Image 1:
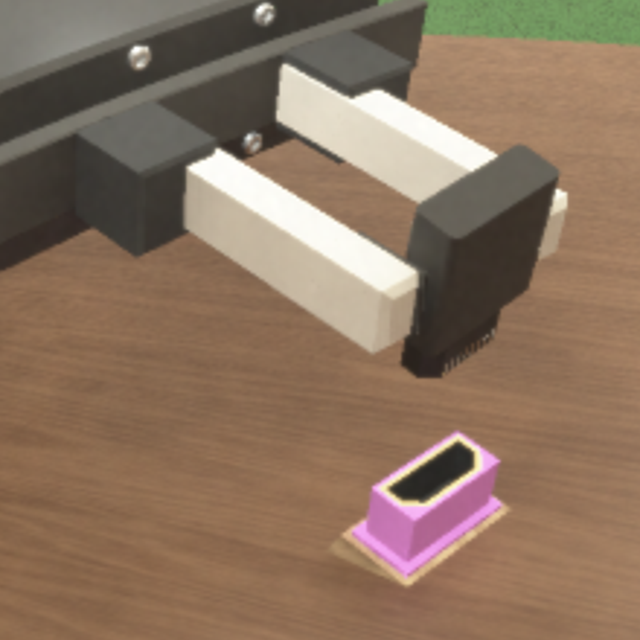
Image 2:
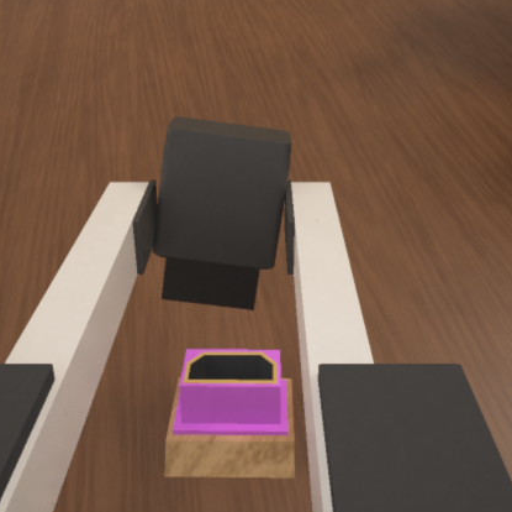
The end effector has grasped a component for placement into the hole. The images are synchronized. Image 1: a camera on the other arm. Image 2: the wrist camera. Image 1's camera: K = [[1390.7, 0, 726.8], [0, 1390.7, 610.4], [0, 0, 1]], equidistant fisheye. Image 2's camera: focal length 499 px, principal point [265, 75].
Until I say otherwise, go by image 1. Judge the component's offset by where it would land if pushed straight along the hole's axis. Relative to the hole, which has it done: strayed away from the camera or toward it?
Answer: away
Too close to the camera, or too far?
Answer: Too far.
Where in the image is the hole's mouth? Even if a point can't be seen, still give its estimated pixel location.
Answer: [437, 474]
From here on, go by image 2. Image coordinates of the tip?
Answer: [209, 295]
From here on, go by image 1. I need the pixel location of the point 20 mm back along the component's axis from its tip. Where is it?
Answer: [468, 278]
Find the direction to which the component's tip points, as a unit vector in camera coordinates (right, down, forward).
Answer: [-0.30, 0.50, 0.81]
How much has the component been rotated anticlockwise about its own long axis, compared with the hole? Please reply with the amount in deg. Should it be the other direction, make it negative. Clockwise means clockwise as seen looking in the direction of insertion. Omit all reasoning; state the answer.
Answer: 0.5
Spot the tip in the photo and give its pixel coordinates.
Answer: [453, 348]
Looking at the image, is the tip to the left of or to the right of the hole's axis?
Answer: Left
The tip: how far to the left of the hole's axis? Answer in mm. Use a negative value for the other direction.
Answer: 2.0
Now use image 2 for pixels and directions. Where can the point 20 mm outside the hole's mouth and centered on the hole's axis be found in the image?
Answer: [230, 306]
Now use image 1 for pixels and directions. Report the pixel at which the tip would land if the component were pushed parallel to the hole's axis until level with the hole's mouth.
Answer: [432, 449]
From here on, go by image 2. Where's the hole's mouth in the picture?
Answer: [231, 367]
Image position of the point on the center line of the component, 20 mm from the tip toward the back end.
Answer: [219, 221]
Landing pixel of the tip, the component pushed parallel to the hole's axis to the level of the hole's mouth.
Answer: [212, 384]
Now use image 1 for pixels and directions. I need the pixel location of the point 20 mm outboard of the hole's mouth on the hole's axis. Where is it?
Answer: [451, 402]
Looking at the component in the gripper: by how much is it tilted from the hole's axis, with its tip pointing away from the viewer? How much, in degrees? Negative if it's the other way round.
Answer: 9.9
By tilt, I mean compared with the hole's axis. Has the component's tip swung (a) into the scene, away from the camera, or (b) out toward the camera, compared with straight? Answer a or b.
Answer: a
